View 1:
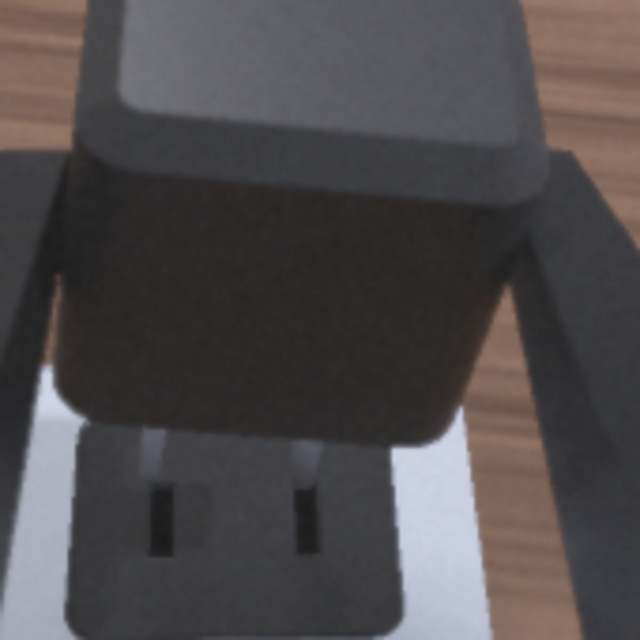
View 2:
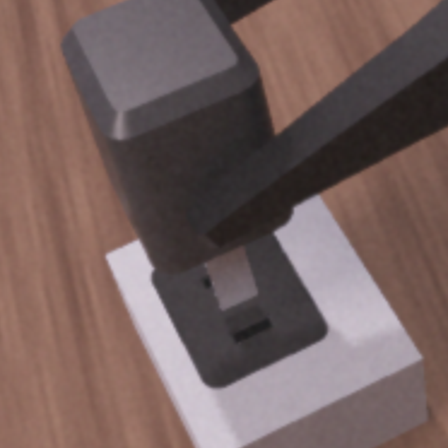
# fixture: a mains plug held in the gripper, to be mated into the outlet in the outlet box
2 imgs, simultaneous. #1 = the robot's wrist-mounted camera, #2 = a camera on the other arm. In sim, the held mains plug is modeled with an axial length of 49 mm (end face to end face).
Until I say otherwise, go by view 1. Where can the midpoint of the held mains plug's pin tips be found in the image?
(225, 453)

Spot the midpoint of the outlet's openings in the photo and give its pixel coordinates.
(234, 518)

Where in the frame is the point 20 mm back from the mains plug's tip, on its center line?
(257, 306)

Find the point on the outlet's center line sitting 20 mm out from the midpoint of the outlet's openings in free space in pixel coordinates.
(230, 384)

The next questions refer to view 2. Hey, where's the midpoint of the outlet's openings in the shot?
(237, 301)

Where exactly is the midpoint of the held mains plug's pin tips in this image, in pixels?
(225, 276)

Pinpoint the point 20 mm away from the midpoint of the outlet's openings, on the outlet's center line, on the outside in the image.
(217, 230)

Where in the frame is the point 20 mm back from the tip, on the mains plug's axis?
(197, 188)

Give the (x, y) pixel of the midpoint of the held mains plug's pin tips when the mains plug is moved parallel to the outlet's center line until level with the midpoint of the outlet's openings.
(234, 306)

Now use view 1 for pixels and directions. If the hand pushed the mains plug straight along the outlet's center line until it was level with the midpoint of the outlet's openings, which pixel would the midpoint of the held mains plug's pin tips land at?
(226, 510)

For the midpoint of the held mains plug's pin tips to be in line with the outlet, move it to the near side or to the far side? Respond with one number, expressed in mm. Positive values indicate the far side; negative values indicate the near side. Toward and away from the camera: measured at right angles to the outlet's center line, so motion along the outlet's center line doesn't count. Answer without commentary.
-1

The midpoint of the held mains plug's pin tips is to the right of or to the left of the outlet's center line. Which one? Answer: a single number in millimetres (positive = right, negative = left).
-1

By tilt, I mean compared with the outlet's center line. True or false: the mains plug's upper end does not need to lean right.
true

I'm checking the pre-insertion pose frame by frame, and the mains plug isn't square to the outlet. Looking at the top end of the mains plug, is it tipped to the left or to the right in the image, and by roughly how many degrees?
To the right, about 8°

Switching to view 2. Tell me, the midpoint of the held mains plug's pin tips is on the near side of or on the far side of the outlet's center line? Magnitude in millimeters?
Near side, 1 mm

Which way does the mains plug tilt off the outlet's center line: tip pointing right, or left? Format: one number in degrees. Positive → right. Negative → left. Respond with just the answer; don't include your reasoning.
1
